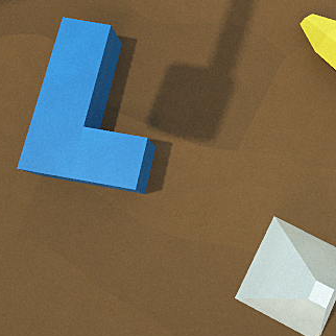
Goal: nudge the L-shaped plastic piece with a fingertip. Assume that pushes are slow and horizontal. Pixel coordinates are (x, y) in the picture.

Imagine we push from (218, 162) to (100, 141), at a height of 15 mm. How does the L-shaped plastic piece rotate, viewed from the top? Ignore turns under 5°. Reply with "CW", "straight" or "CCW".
CW
